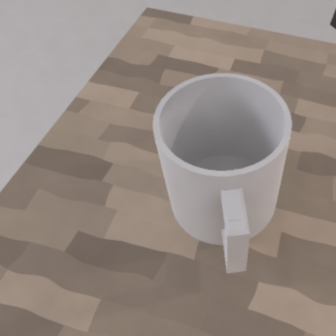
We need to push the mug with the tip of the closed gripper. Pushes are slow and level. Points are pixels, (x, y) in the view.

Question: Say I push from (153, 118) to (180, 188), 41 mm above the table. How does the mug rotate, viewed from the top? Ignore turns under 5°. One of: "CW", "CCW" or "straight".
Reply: CCW
